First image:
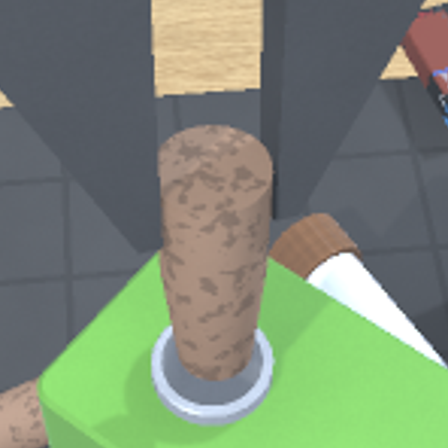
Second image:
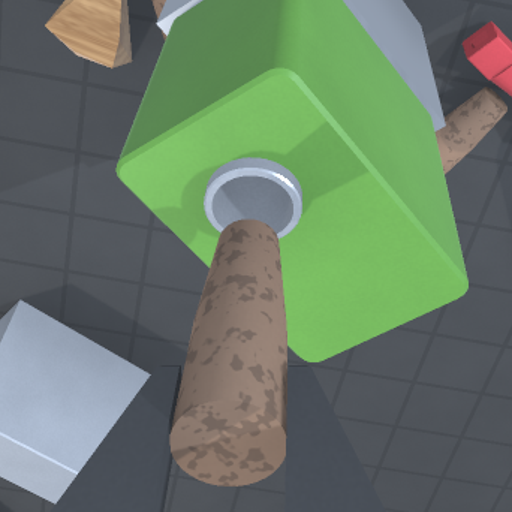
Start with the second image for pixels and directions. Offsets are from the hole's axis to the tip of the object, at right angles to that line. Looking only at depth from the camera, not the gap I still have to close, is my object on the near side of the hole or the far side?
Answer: It's on the far side.
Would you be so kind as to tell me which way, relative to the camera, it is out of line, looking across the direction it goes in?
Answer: Away from the camera
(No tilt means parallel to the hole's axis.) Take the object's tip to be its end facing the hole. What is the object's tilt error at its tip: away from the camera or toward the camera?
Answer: The tip is off by 6° away from the camera.
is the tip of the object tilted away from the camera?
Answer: yes
